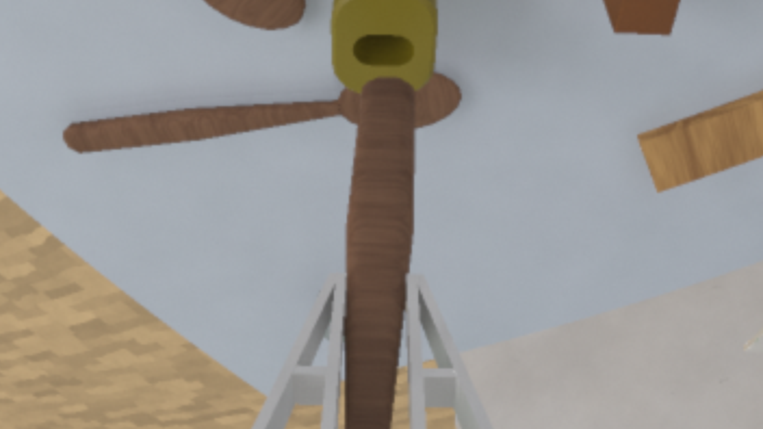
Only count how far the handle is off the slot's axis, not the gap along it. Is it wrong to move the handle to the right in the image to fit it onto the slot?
Yes

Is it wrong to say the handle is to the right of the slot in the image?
No

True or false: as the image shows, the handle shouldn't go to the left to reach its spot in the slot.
False

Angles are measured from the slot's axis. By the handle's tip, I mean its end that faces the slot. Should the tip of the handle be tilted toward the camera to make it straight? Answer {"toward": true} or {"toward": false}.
{"toward": true}
